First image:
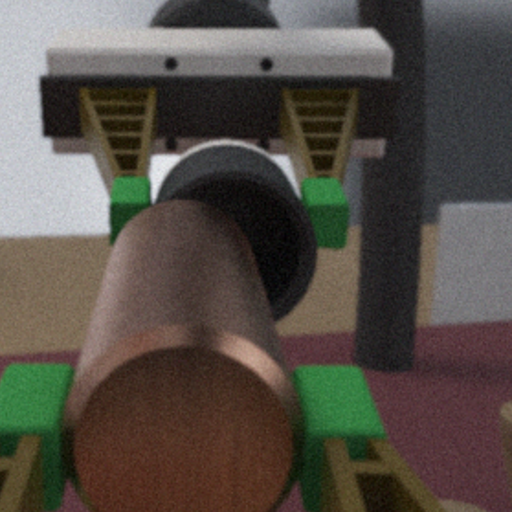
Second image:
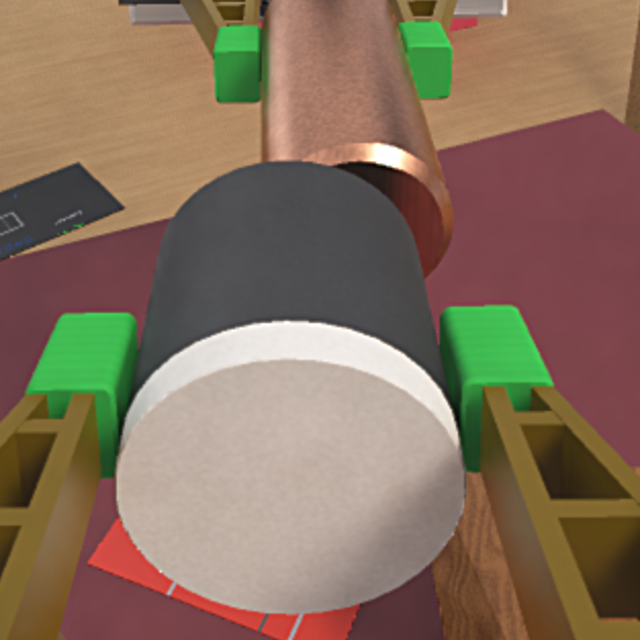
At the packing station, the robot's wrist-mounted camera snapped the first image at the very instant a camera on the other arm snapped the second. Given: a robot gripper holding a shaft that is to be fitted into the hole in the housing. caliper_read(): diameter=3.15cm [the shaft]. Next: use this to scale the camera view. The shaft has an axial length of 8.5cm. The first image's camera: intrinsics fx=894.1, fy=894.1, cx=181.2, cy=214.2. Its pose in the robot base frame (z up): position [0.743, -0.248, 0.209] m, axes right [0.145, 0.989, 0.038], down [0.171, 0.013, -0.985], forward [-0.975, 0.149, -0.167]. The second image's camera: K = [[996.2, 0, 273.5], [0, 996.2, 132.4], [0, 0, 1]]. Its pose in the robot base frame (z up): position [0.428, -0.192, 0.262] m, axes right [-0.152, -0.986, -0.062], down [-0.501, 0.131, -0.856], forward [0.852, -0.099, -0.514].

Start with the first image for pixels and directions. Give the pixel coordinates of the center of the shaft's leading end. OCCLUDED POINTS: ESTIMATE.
(182, 268)

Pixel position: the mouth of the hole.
(231, 255)

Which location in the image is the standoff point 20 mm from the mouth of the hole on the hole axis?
(235, 282)

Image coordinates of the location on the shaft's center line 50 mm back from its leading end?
(182, 349)

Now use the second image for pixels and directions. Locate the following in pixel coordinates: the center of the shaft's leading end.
(357, 234)

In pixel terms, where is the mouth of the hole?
(287, 275)

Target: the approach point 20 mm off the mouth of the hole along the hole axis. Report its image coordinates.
(287, 207)

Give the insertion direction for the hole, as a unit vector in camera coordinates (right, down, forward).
[-0.01, 0.45, -0.89]

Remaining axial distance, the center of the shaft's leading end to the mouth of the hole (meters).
0.011 m

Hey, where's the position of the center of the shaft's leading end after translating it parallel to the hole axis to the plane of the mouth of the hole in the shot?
(362, 273)

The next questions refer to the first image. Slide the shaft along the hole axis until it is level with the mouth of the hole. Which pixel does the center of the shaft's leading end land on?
(182, 254)

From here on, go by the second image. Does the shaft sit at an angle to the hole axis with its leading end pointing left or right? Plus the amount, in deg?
right, 0.7 degrees

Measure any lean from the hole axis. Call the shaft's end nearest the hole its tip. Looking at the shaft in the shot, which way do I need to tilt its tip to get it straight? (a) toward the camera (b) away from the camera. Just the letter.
a

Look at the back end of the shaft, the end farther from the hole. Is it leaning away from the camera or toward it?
Toward it

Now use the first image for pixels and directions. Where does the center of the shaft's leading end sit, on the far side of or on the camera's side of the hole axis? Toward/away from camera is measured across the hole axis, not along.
camera's side

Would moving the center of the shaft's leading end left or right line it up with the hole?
right

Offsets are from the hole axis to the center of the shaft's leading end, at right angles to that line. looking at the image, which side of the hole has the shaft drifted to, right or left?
left
